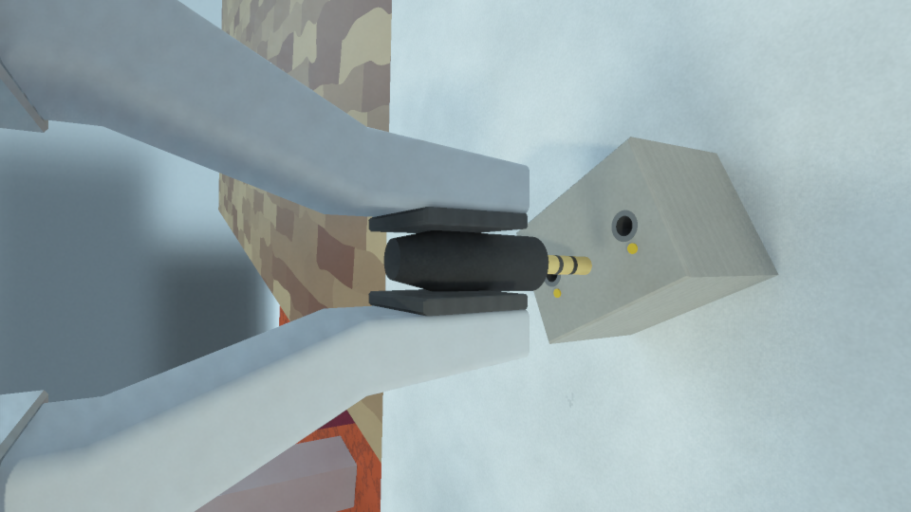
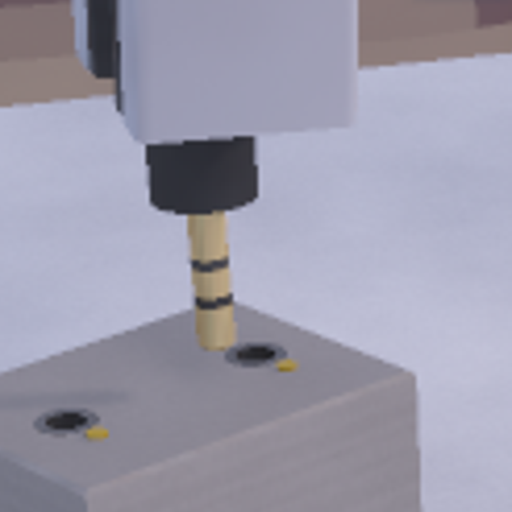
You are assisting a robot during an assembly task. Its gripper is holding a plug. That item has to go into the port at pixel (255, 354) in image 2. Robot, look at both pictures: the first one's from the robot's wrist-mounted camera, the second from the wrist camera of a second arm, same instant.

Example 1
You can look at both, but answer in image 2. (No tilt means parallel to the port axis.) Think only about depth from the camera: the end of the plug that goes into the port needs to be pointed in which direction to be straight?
Away from the camera
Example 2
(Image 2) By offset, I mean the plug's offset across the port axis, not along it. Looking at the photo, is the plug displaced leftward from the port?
Yes
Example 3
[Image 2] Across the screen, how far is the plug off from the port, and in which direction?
4 mm to the left
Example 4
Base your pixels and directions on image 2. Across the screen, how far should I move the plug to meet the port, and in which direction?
4 mm to the right
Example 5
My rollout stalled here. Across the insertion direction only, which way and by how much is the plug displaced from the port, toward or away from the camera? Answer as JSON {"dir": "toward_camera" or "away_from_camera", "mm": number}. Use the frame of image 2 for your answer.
{"dir": "toward_camera", "mm": 8}
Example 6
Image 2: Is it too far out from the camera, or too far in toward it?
Too far in toward the camera, 8 mm.
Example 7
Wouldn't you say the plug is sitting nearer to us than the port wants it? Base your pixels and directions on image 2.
Yes
